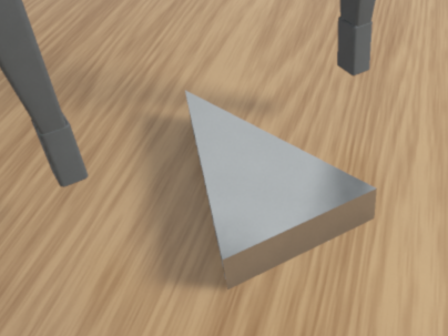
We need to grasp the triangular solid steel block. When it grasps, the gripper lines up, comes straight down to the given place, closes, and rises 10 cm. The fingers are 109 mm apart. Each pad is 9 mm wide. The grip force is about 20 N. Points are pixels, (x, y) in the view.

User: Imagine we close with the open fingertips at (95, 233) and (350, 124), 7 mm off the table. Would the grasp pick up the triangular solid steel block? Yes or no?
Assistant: Yes
